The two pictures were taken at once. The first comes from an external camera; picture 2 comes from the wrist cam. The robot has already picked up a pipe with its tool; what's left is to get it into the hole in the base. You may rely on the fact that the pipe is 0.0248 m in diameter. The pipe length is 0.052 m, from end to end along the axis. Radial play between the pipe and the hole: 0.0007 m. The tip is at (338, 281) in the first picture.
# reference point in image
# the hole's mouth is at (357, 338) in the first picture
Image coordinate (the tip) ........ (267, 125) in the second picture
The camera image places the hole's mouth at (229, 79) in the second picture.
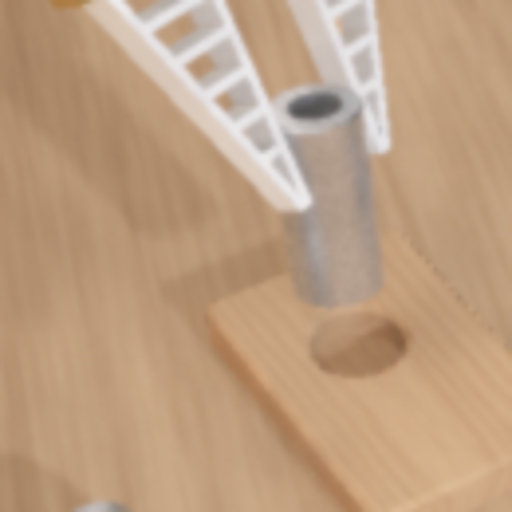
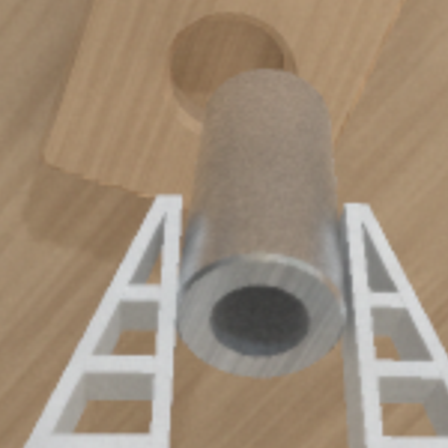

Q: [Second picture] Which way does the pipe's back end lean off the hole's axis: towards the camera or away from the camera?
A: Away
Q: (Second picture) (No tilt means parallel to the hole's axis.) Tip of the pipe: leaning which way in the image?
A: Right
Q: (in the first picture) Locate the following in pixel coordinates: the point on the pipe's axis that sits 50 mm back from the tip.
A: (315, 114)
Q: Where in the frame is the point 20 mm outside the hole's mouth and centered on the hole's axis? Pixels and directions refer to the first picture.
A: (355, 285)
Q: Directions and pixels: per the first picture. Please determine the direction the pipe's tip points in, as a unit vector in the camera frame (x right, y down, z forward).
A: [0.07, 0.79, 0.60]
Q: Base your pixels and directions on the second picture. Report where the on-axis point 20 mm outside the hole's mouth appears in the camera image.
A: (231, 113)
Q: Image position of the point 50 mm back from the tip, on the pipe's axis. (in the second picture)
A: (260, 310)
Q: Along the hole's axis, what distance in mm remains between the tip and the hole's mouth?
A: 26.0 mm
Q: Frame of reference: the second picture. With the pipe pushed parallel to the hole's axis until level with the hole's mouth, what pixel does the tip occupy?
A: (259, 79)
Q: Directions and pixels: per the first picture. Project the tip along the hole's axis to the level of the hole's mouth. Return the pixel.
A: (341, 352)
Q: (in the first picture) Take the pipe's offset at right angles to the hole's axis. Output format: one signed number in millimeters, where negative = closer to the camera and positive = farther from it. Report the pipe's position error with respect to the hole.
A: -5.0
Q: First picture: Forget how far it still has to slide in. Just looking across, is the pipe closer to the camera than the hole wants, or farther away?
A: closer
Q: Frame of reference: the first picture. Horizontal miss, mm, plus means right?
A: -4.4 mm
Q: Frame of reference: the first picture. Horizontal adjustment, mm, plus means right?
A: 4.4 mm
